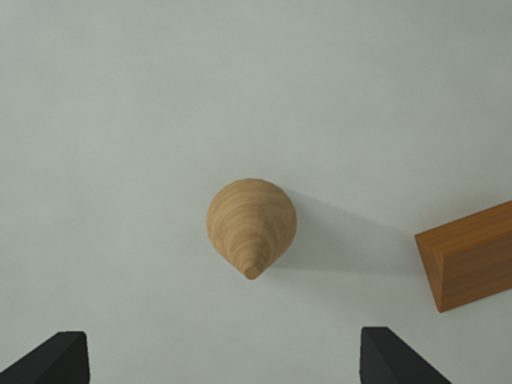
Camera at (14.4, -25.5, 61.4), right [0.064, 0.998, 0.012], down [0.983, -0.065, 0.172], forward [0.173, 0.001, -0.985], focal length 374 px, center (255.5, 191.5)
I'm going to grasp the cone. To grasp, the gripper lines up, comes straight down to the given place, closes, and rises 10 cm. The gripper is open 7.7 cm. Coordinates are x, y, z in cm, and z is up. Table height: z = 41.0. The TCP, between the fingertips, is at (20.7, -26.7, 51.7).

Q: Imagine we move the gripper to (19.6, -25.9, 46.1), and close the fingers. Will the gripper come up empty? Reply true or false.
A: false
